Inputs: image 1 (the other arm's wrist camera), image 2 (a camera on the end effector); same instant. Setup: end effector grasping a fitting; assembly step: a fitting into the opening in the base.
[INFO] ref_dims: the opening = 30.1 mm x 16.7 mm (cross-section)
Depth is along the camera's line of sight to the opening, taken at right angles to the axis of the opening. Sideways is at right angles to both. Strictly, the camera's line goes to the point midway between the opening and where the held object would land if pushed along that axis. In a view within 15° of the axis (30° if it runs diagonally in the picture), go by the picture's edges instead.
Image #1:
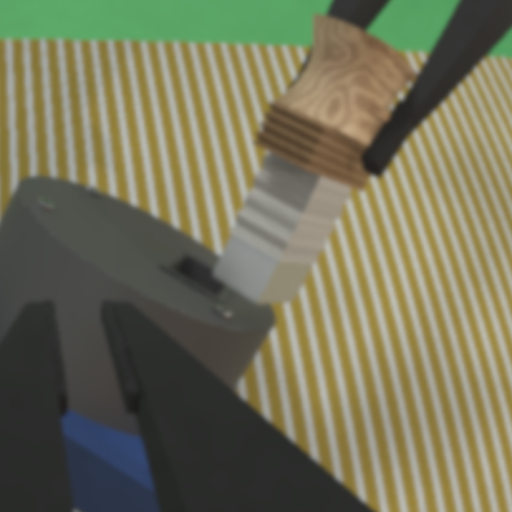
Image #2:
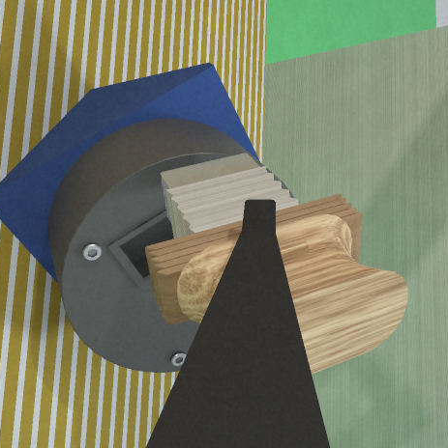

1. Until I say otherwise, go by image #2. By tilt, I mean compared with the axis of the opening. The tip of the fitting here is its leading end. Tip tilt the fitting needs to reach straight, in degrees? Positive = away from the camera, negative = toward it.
+3°

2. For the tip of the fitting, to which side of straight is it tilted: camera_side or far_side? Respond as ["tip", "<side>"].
["tip", "camera_side"]

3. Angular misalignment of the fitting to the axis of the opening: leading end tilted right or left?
Right

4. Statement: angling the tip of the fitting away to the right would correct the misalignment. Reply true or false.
false

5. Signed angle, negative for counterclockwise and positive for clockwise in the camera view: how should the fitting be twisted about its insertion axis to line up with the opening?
-20°

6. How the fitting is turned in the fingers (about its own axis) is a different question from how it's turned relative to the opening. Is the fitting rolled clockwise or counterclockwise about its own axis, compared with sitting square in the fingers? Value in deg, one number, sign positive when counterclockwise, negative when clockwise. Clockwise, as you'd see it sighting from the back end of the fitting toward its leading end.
2

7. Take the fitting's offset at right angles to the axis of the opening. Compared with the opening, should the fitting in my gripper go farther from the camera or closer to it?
It should go farther from the camera.
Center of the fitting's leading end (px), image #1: (253, 290)
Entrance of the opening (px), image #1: (202, 272)
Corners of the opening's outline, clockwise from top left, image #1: (170, 267), (189, 252), (230, 277), (216, 295)
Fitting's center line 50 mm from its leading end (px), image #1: (328, 135)
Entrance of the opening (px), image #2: (168, 241)
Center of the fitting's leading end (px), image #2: (206, 182)
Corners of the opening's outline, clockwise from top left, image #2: (120, 248), (194, 201), (214, 235), (144, 279)
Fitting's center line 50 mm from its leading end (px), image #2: (266, 265)
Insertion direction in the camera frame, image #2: [-0.44, -0.44, 0.79]
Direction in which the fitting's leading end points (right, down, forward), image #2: [-0.43, -0.50, 0.75]
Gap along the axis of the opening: 8.7 mm
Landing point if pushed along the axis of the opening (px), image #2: (197, 173)
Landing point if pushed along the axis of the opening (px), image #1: (238, 314)
